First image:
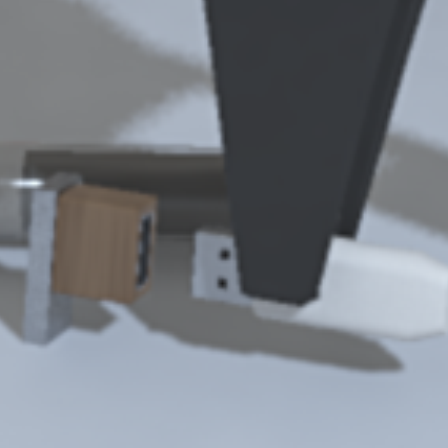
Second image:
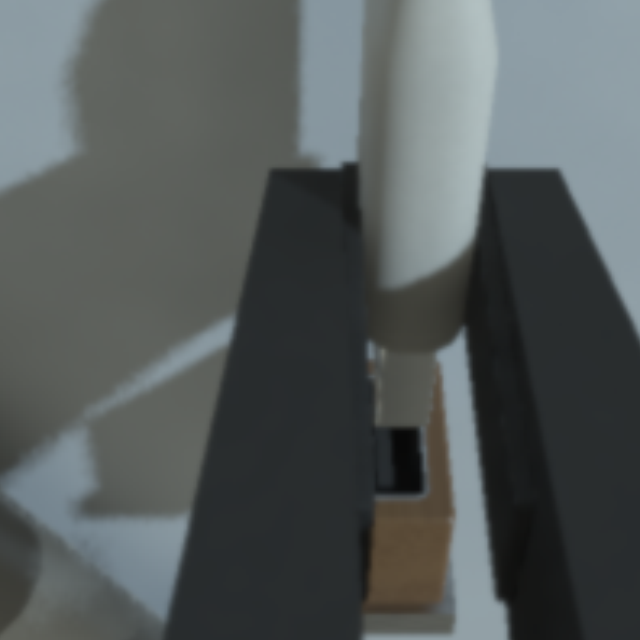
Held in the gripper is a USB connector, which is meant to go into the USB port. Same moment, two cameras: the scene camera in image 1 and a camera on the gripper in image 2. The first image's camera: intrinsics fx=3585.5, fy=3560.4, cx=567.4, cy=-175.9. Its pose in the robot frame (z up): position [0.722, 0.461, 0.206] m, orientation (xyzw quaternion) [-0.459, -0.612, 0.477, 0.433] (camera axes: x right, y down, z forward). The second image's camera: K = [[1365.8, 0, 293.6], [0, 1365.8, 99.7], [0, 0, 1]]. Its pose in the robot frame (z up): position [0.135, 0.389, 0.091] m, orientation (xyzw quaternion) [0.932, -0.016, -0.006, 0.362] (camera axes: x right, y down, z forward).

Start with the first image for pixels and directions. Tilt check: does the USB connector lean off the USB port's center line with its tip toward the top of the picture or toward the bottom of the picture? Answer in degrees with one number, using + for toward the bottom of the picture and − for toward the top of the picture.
0
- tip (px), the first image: x=197, y=260
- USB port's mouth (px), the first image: x=144, y=250
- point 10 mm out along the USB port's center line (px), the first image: x=198, y=259
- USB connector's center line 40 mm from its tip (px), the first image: x=416, y=296
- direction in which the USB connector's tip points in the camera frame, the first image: [-0.97, -0.13, 0.22]
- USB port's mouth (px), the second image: x=393, y=434
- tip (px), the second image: x=398, y=369
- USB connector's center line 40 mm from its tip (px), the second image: x=429, y=12
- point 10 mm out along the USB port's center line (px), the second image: x=398, y=369
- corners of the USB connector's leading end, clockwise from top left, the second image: x=370, y=315, x=419, y=315, x=429, y=427, x=376, y=427
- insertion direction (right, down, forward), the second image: [0.00, 0.74, 0.68]
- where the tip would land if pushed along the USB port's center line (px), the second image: x=393, y=433
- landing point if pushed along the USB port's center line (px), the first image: x=144, y=251
